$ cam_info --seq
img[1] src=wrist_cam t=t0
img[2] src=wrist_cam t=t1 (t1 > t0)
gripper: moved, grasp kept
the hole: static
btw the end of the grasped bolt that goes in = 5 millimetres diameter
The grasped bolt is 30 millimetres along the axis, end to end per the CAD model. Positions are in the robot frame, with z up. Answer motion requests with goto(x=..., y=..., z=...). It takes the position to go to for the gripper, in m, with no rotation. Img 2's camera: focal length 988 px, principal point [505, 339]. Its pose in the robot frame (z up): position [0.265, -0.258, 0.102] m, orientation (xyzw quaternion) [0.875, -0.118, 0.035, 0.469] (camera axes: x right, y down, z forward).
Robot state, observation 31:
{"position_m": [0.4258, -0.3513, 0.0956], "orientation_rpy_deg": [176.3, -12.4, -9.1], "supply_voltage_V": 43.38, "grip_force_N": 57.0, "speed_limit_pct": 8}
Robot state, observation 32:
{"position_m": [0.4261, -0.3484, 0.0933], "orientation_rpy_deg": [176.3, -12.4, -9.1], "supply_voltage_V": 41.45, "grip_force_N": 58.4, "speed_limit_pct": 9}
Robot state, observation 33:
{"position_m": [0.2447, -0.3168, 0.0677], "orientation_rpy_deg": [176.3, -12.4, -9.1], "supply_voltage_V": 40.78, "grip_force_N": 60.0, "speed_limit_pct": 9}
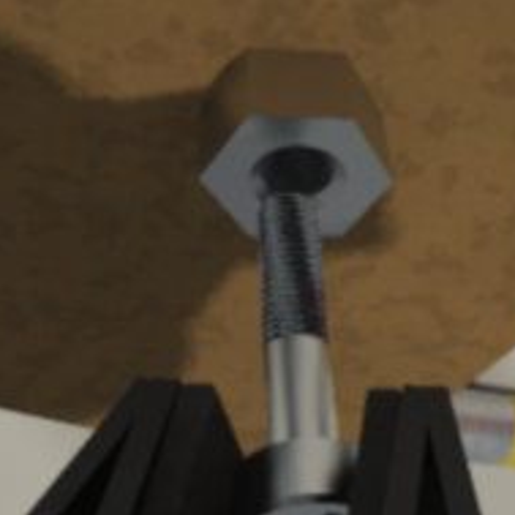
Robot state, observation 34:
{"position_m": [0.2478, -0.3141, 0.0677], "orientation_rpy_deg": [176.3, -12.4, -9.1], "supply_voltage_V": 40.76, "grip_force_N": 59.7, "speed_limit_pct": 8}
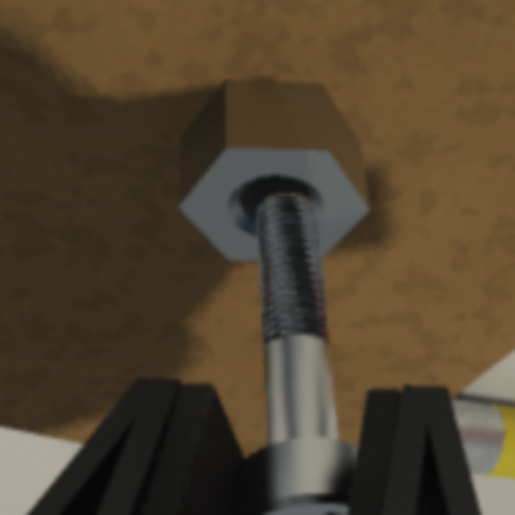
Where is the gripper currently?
[0.2478, -0.3141, 0.0677]
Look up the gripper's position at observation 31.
[0.4258, -0.3513, 0.0956]
